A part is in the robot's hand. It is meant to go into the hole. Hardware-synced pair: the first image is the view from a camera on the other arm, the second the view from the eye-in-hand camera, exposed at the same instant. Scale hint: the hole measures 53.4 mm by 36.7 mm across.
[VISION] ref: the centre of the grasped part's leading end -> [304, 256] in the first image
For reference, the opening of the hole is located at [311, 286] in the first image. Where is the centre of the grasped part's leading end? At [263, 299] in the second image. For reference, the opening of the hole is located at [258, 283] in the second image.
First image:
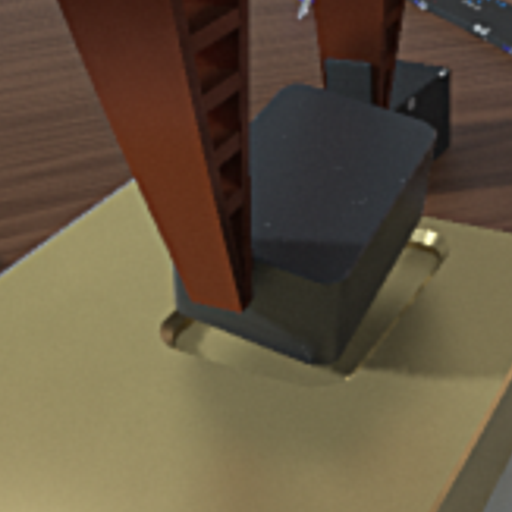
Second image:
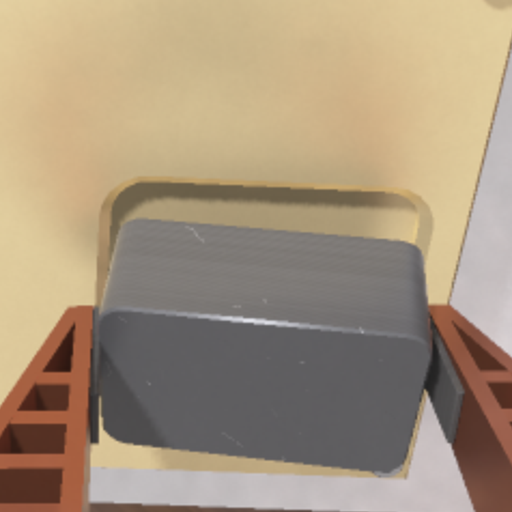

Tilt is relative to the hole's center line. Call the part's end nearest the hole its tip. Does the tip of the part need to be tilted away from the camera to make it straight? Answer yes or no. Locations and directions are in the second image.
yes

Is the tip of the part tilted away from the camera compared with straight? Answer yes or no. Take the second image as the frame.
no

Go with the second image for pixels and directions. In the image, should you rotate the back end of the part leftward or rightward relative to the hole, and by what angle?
Rightward, 11.3°

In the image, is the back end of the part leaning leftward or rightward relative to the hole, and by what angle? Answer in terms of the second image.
Leftward, 11.3°

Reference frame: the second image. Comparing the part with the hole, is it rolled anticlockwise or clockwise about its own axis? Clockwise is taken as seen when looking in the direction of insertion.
Anticlockwise

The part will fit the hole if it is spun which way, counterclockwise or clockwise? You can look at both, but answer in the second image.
clockwise

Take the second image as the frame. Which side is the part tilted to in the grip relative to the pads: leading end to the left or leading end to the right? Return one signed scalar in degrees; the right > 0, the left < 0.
+8.9

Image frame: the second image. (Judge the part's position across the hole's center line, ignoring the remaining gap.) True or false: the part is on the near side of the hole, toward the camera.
True

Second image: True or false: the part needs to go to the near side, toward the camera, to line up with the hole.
False
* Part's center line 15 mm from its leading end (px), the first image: [309, 196]
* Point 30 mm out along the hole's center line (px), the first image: [301, 145]
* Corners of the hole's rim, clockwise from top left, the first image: [156, 336], [295, 209], [449, 240], [334, 387]
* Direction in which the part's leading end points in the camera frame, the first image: [-0.14, 0.77, 0.63]
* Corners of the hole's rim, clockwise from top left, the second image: [112, 184], [428, 199], [390, 373], [103, 361]
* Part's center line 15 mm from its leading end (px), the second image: [258, 366]
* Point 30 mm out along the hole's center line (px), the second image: [281, 390]
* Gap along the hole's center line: 7 mm
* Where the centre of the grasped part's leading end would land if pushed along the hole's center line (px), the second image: [258, 279]
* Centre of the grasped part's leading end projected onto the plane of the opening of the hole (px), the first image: [307, 285]
